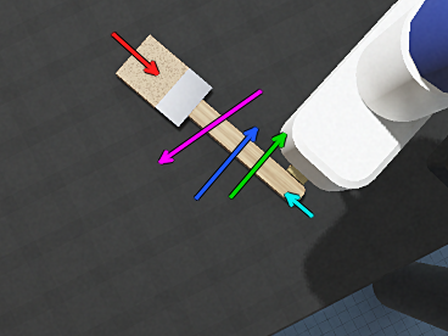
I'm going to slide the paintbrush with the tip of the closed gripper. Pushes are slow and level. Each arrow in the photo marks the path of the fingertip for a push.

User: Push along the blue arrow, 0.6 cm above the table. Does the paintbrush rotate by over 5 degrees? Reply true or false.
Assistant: true
